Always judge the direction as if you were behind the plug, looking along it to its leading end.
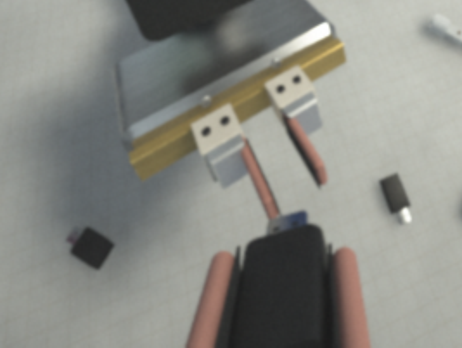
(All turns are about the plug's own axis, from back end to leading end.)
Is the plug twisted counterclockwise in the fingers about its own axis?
yes
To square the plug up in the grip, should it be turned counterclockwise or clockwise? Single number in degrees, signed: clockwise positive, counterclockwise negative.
+14
